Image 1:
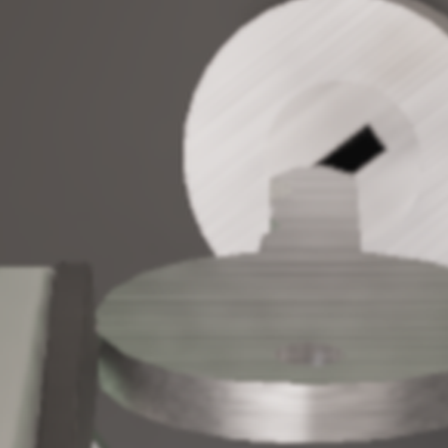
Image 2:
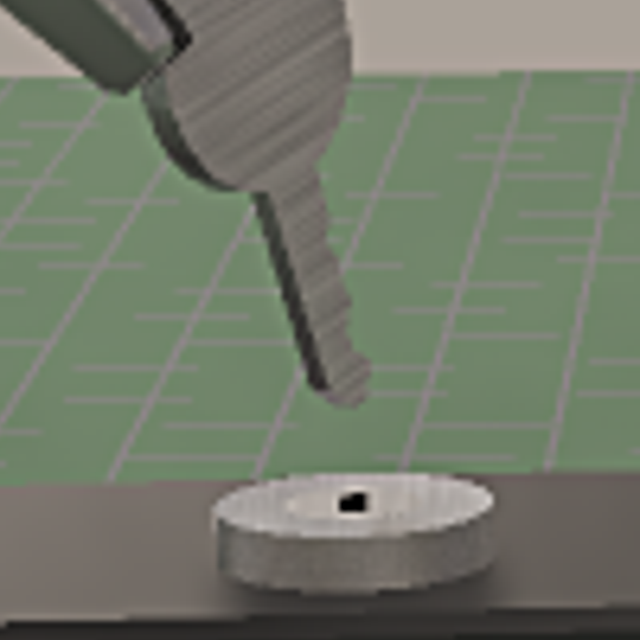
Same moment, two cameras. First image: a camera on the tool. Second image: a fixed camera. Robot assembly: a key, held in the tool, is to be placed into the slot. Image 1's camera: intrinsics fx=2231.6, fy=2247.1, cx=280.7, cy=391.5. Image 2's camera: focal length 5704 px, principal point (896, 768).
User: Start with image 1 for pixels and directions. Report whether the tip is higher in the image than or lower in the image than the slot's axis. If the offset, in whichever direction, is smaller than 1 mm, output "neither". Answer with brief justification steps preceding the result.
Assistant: Tip at (309, 182), slot at (342, 163)
Gap along the axis ≈ 9.8 mm
Pushed straight in, it lands at (341, 161)
Its miss has a component of 1.2 px up in the image
Scale that way ≈ 12.58 px/mm
Offset = 1.2 / 12.58 = 0.1 mm
Final answer: neither

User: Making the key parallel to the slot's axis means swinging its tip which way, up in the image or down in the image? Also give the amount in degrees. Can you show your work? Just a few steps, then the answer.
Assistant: Tip at (309, 182)
30 mm back along its center line: (308, 307)
If it were straight, that would be at (183, 260)
The difference has a component of 43.6 px down in the image
At about 15.68 px/mm, that's 43.6 / 15.68 = 2.8 mm
Its rear end leans asin(2.8 / 30) = 5° that way, so its tip points up in the image
Final answer: Down, 5°

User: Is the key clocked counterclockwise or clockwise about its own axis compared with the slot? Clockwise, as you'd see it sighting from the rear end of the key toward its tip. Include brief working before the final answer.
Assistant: Across its tip, its midline runs from (295, 182) to (323, 182)
Matched to the slot, that would run from (298, 190) to (320, 173)
So it's rolled about 39° clockwise
Final answer: Clockwise

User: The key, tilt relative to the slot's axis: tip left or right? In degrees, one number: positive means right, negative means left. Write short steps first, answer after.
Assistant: Tip at (309, 182)
30 mm back along its center line: (308, 307)
If it were straight, that would be at (183, 260)
The difference has a component of 119.7 px right
At about 15.27 px/mm, that's 119.7 / 15.27 = 7.8 mm
Its rear end leans asin(7.8 / 30) = 15° that way, so its tip points left
Final answer: -15

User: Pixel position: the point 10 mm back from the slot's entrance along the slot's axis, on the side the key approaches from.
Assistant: (309, 184)

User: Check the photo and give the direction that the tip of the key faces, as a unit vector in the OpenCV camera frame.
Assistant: [0.01, -0.35, 0.94]

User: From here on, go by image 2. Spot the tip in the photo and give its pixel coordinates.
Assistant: (351, 402)

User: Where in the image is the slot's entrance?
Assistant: (354, 503)

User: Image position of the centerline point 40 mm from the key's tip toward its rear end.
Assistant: (231, 8)

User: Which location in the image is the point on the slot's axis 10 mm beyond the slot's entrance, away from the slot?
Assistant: (350, 400)

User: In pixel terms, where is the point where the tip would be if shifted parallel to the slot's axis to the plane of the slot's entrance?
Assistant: (355, 503)

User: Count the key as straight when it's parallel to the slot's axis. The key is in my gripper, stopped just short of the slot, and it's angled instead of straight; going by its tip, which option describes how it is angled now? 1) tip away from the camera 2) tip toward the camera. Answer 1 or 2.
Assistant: 1

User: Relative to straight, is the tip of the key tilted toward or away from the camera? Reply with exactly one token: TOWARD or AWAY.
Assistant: AWAY
